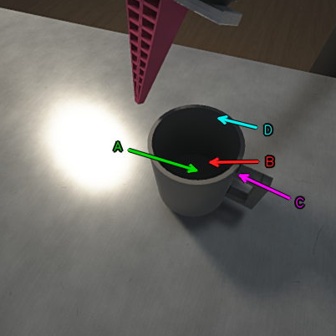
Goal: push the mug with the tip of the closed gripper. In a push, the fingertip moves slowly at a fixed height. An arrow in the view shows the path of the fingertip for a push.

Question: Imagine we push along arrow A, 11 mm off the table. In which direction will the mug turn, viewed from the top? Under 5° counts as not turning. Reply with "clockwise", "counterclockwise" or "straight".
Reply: clockwise
